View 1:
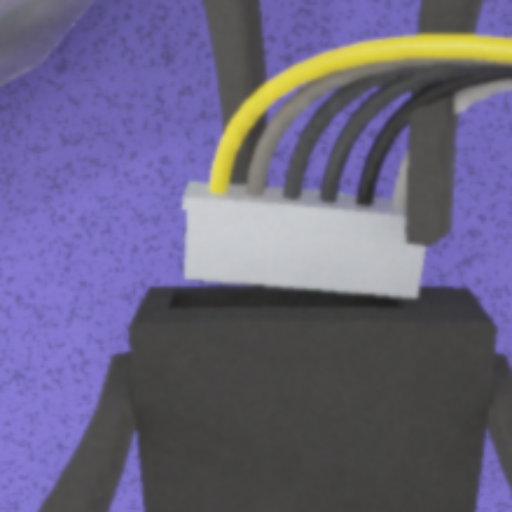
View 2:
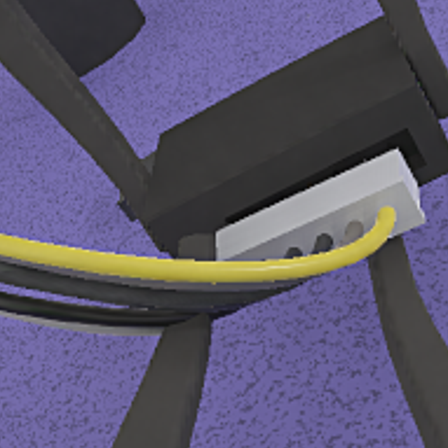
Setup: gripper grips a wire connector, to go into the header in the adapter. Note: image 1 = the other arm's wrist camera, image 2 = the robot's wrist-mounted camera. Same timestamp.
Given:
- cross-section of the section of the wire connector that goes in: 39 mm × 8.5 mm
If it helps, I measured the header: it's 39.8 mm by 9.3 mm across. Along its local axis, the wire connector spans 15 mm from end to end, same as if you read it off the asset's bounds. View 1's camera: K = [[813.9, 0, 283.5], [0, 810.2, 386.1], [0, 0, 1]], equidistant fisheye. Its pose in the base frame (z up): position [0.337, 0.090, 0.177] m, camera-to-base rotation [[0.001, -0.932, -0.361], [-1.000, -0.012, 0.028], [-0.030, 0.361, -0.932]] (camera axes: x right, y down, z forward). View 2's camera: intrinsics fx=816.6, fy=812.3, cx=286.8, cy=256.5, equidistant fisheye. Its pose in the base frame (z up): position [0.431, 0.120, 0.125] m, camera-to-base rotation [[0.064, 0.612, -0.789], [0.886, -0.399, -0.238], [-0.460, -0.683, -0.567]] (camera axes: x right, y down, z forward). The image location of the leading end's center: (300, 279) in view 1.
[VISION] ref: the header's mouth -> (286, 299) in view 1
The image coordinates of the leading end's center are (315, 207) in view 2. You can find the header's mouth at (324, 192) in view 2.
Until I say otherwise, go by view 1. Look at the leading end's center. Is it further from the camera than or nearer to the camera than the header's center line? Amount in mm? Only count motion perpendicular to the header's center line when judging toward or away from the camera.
0.2 mm further
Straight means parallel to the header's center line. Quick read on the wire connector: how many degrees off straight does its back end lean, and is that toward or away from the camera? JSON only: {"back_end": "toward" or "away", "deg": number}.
{"back_end": "toward", "deg": 7}
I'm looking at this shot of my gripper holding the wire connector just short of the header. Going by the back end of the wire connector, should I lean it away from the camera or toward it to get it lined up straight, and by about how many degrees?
Away from the camera, 7°
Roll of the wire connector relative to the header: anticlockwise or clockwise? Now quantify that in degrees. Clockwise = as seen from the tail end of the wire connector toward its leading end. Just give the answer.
1° anticlockwise
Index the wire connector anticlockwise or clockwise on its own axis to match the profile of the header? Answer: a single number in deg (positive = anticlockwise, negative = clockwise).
-1
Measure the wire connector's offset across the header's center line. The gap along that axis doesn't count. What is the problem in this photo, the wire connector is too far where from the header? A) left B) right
B
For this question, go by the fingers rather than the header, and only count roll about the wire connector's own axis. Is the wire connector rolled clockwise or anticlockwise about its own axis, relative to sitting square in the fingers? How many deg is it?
29° anticlockwise
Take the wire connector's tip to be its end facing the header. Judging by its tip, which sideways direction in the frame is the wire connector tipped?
Left
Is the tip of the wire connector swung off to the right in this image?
No.
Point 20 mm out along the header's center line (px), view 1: (286, 184)
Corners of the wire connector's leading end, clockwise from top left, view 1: (189, 261), (409, 279), (416, 299), (184, 280)
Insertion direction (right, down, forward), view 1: [0.00, 0.91, 0.41]
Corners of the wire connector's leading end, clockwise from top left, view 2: (217, 230), (397, 147), (417, 184), (239, 263)
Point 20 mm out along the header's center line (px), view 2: (333, 251)
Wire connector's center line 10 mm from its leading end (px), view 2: (311, 234)
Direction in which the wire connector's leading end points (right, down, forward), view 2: [0.10, -0.53, 0.84]
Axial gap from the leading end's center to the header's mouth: 3.5 mm
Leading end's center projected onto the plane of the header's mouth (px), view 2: (313, 198)
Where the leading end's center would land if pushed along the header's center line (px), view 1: (300, 298)
